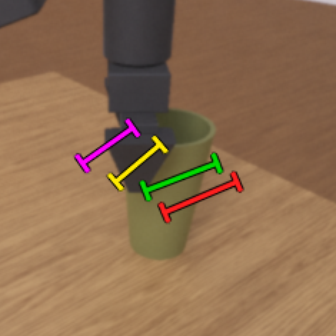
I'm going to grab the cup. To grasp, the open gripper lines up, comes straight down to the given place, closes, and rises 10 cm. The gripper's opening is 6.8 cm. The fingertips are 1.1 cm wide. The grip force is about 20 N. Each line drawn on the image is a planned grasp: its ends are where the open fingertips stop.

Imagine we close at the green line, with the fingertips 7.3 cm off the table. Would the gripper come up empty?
No.
